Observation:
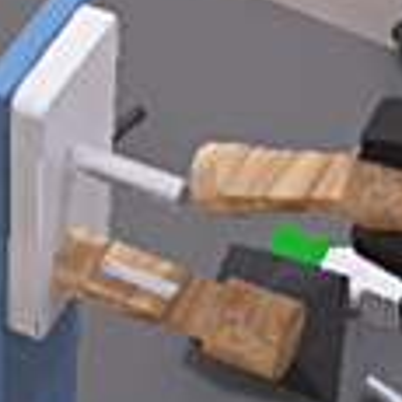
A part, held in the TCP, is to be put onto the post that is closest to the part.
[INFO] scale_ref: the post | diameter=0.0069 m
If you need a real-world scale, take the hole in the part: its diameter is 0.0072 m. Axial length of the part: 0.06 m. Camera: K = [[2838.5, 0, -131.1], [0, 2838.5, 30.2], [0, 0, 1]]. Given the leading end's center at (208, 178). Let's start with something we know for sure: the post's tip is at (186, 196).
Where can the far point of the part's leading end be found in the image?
(226, 182)
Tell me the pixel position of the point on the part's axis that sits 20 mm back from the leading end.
(283, 181)
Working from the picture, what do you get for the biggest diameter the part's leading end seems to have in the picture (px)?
71
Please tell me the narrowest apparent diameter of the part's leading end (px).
37
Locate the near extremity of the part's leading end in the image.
(190, 175)
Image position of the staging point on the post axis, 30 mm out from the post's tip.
(304, 238)
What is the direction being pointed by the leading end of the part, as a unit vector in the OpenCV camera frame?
[-0.79, 0.00, 0.61]
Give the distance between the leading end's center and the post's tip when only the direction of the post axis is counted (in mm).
3.3
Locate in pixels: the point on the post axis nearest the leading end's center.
(199, 201)
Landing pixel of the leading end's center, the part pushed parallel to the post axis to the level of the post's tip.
(196, 174)
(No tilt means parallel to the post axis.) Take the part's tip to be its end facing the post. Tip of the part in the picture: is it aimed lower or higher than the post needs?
lower
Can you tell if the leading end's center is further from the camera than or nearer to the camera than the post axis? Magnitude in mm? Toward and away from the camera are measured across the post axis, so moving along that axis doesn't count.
Can't tell exactly from this view: somewhere between 2.0 mm nearer and 12.0 mm further. A closer look or another angle would help.
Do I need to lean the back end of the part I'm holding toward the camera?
No.
